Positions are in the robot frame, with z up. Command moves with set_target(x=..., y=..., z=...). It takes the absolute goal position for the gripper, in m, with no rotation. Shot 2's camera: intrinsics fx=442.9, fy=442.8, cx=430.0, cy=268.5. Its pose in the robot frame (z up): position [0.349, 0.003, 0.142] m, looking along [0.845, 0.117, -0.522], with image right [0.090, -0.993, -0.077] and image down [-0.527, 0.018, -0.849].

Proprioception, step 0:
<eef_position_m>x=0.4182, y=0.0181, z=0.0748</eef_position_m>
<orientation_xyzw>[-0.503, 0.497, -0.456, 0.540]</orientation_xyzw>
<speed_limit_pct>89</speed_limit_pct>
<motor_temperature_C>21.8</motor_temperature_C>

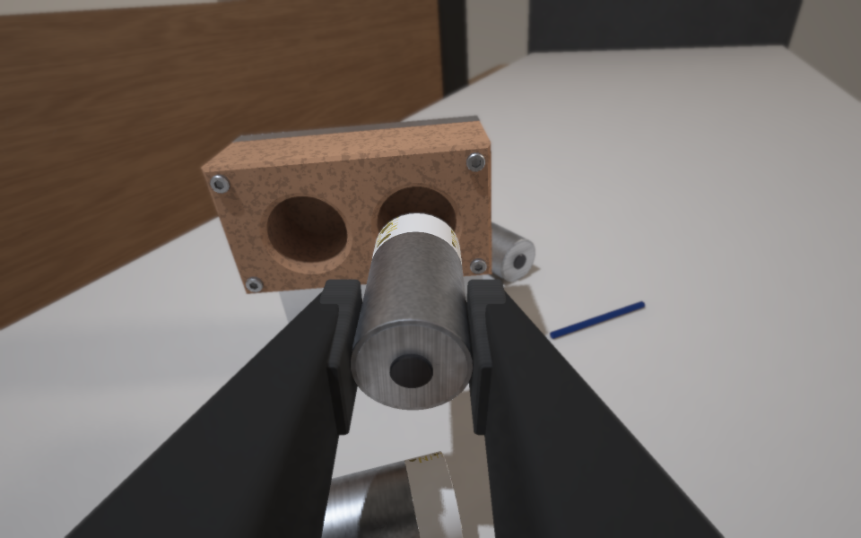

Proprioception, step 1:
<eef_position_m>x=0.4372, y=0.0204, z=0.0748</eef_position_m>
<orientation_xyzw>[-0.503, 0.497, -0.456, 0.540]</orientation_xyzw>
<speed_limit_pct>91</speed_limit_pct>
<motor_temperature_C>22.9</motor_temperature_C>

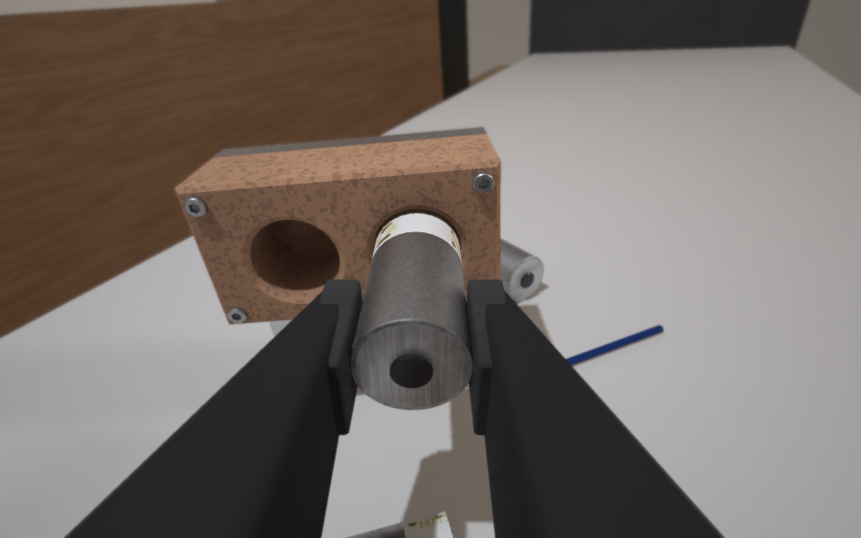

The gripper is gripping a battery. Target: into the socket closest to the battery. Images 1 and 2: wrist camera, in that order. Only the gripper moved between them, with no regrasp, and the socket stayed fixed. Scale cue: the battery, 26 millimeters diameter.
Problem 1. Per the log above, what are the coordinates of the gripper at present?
x=0.4372, y=0.0204, z=0.0748

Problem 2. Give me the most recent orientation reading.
[-0.503, 0.497, -0.456, 0.540]
